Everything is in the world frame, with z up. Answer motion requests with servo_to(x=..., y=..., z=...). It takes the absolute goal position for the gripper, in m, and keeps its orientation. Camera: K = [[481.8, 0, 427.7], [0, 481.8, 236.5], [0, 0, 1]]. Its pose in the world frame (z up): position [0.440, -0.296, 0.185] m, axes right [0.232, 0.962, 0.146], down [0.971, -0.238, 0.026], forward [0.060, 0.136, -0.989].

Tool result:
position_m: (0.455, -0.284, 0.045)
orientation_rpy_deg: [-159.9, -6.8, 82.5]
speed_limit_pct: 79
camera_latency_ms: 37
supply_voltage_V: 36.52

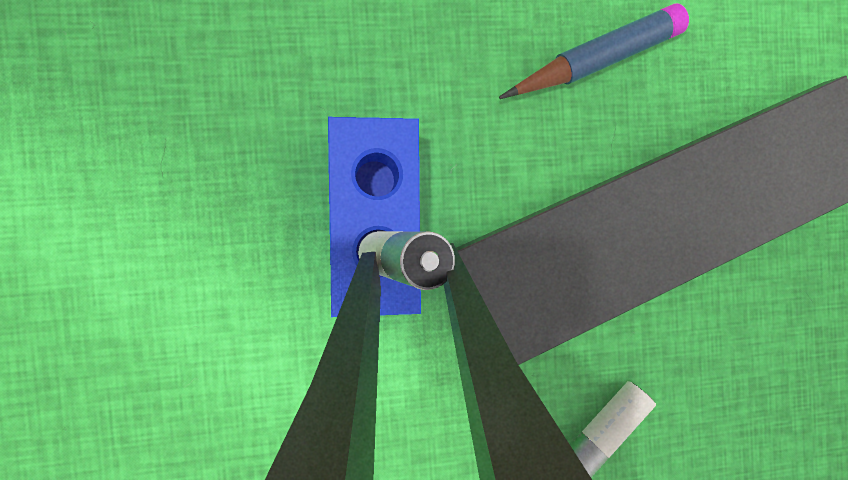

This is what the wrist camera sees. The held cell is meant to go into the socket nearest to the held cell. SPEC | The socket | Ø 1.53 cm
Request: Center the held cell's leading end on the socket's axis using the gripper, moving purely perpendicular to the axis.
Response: servo_to(x=0.455, y=-0.284, z=0.045)
